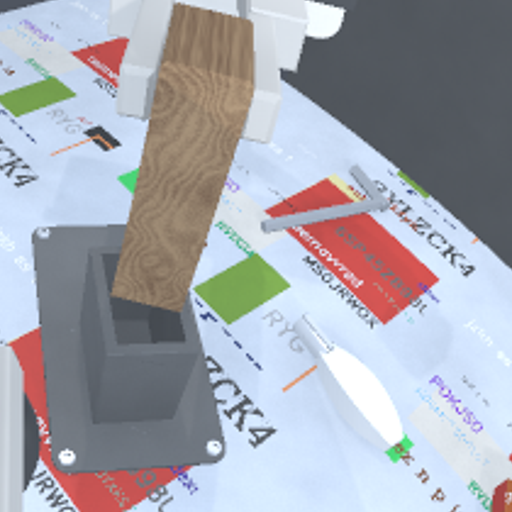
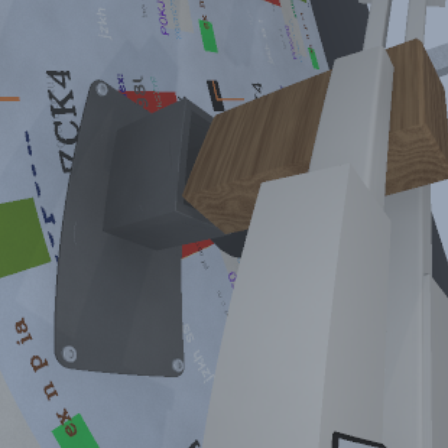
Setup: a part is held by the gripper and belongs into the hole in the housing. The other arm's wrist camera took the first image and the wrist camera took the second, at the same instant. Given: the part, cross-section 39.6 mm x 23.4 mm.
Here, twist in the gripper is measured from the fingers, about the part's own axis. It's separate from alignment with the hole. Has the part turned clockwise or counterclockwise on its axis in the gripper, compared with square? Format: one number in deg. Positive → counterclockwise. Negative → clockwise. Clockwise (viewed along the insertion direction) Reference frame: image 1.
0
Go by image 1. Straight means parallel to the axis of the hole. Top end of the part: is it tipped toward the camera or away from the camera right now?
away
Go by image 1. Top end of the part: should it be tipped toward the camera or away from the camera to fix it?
toward
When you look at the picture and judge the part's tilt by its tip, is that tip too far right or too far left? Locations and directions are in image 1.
The tip is too far left.
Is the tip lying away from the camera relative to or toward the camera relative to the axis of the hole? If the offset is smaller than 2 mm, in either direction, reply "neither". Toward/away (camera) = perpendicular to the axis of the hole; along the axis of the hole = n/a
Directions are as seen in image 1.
Away
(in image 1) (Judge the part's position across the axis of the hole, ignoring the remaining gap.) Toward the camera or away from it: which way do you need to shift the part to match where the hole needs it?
Toward
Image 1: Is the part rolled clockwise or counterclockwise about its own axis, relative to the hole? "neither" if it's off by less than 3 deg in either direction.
Clockwise
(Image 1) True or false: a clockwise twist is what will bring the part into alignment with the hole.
False
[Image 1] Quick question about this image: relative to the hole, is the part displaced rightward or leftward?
It's displaced rightward.
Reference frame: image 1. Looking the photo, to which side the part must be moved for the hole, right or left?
Left
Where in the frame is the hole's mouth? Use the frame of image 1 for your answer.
(142, 296)
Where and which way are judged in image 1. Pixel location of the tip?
(153, 264)
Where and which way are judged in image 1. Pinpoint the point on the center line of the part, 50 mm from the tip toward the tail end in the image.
(184, 147)
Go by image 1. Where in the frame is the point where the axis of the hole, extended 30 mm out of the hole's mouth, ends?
(156, 235)
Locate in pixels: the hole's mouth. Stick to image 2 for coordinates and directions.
(207, 166)
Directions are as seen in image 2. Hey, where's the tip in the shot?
(216, 173)
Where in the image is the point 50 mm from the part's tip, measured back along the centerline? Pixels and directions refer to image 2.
(329, 137)
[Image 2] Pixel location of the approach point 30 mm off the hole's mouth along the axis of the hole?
(267, 145)
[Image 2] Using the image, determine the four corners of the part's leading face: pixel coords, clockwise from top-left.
(213, 120), (244, 154), (221, 230), (182, 196)
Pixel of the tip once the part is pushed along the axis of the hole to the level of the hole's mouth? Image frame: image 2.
(200, 178)
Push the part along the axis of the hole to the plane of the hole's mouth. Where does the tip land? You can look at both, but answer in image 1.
(149, 280)
